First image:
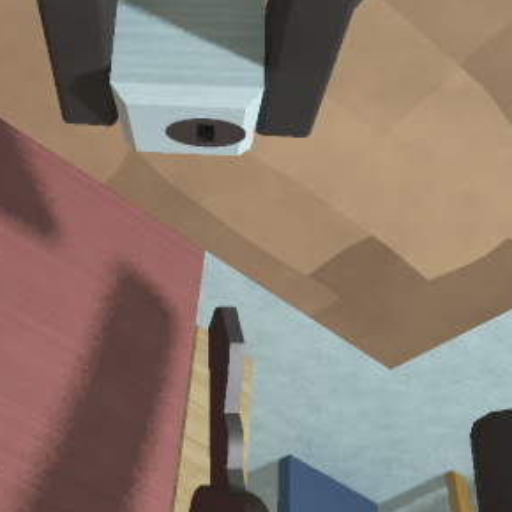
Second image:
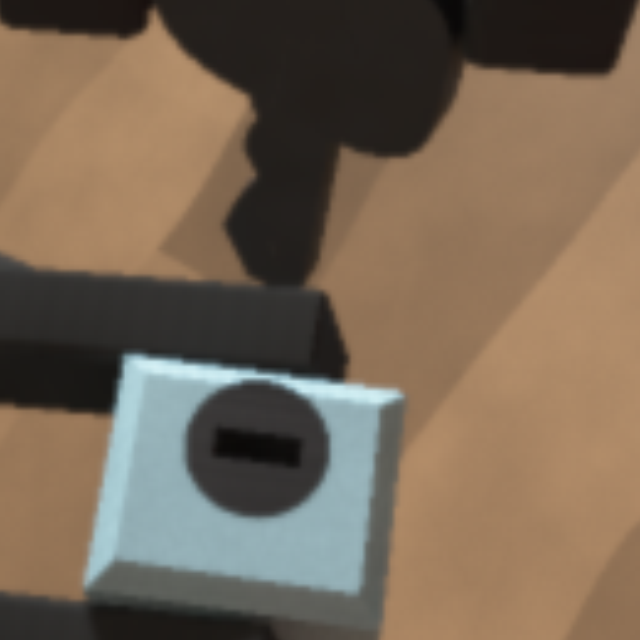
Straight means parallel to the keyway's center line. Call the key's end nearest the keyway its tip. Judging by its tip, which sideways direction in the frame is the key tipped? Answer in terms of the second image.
Left
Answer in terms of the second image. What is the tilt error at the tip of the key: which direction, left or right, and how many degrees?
Left, 3°
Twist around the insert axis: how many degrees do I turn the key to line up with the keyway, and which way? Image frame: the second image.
24°, counterclockwise
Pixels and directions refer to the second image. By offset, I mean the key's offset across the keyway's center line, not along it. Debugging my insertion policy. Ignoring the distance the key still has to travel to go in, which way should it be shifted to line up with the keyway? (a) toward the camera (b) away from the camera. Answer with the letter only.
a
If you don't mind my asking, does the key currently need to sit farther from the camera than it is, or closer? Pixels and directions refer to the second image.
closer
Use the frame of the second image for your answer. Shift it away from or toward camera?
Toward
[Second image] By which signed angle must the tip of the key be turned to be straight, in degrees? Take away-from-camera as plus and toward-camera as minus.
+3°
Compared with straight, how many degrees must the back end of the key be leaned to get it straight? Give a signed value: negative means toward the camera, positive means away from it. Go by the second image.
-3°
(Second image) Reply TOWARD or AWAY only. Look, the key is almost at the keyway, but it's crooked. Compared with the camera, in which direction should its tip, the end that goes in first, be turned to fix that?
AWAY
